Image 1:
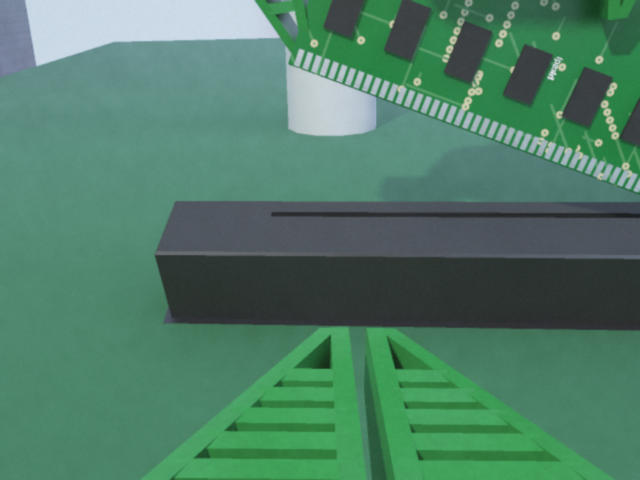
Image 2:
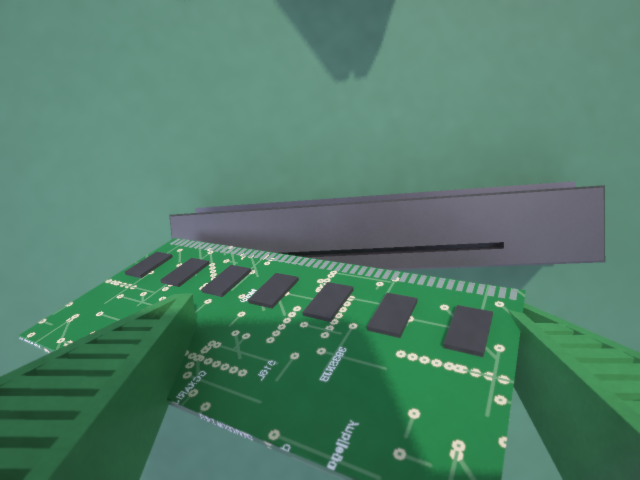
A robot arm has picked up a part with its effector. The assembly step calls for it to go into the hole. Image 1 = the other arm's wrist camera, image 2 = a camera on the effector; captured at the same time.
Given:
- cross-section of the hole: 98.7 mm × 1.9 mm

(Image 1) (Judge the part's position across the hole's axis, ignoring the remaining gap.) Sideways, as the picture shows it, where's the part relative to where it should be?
Too far right
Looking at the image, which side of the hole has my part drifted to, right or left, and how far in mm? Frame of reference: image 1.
Right, 3.4 mm
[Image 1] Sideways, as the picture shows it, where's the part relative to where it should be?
Too far right
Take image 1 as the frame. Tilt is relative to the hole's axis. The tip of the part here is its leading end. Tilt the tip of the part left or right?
Right
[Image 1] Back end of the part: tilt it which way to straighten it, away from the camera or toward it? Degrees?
Toward the camera, 26°
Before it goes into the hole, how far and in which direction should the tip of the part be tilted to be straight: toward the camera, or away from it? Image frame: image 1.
26° away from the camera
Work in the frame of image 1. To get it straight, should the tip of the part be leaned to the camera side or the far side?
Lean it 26° to the far side.
